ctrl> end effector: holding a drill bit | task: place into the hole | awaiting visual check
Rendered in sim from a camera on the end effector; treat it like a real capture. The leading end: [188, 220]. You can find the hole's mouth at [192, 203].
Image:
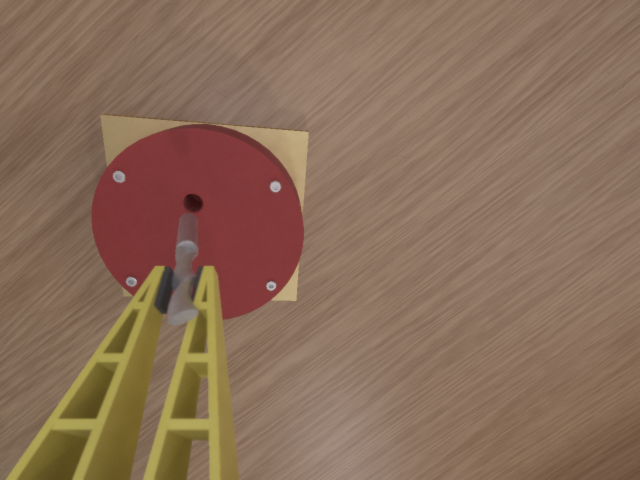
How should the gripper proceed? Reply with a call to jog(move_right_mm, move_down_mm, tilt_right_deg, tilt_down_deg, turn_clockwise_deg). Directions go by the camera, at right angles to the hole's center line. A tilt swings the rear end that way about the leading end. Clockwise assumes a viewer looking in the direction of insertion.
jog(-4.1, -1.1, -12, 0, 0)
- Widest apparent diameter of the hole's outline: 20 px
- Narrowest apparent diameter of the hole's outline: 18 px
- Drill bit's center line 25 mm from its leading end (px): [187, 238]
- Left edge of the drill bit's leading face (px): [181, 221]
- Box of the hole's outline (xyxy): [182, 194, 202, 212]
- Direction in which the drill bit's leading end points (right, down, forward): [-0.30, -0.36, 0.88]
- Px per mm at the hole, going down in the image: 1.7
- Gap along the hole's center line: 27.2 mm
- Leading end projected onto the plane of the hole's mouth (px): [200, 205]
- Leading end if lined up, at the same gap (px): [180, 218]
